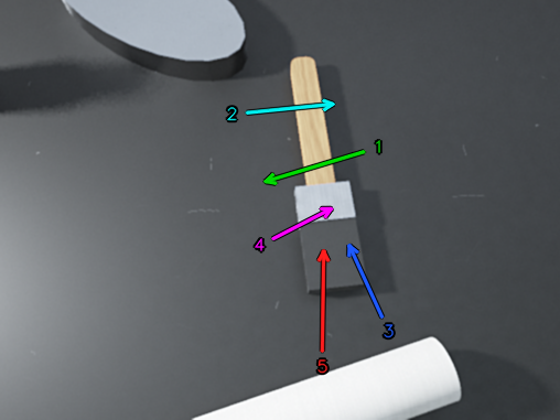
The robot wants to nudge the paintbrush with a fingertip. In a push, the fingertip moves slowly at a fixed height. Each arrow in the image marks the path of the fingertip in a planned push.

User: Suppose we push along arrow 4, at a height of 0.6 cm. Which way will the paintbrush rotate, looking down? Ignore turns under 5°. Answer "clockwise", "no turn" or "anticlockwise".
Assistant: anticlockwise

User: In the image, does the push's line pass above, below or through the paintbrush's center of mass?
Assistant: Below it

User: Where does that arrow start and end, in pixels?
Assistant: From [273, 238] to [331, 208]
